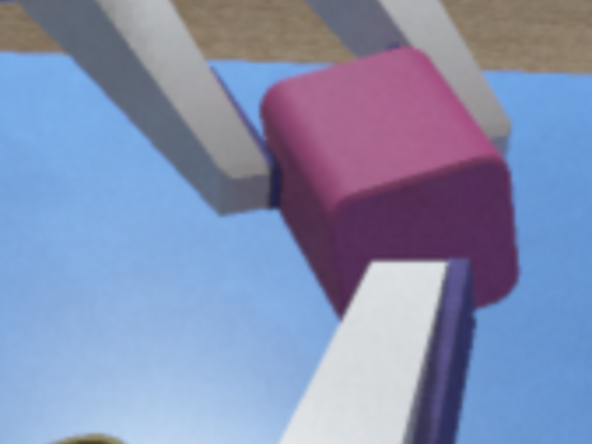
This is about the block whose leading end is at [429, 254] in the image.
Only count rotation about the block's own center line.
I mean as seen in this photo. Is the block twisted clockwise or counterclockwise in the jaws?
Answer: counterclockwise
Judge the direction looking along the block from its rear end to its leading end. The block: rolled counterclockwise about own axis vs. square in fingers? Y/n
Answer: no
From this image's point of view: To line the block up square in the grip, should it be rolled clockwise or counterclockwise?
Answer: clockwise
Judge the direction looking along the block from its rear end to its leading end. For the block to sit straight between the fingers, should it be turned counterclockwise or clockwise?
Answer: counterclockwise
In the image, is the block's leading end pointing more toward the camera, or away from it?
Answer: toward
